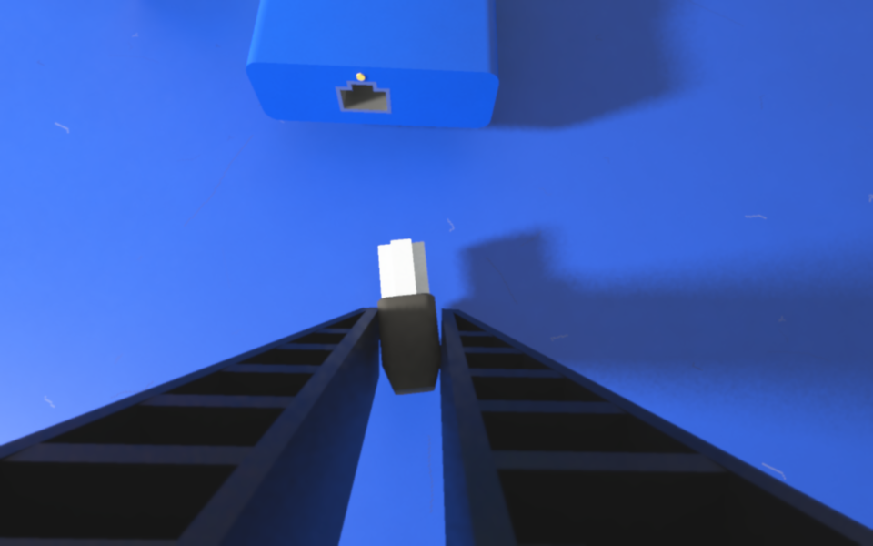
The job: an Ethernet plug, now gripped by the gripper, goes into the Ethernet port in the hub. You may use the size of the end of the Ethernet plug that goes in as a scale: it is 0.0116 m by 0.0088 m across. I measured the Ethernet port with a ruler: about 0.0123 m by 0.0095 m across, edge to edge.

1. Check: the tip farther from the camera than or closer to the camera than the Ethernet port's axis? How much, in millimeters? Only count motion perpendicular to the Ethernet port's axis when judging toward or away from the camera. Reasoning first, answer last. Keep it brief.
Tip at (401, 248), Ethernet port at (364, 100)
Gap along the axis ≈ 40.5 mm
Pushed straight in, it lands at (407, 122)
Its miss has a component of 17.1 px farther from the camera
Scale that way ≈ 2.41 px/mm
Offset = 17.1 / 2.41 = 7.1 mm
Answer: Farther, 7.1 mm
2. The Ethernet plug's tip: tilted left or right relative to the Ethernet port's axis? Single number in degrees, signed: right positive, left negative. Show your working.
Tip at (401, 248)
30 mm back along its center line: (412, 363)
If it were straight, that would be at (396, 364)
The difference has a component of 15.6 px right
At about 4.21 px/mm, that's 15.6 / 4.21 = 3.7 mm
Its back end leans asin(3.7 / 30) = 7° that way, so its tip points left
Answer: -7
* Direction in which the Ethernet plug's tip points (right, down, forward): [-0.11, -0.93, 0.36]
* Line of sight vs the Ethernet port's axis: 49°
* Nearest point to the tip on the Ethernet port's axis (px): (352, 232)
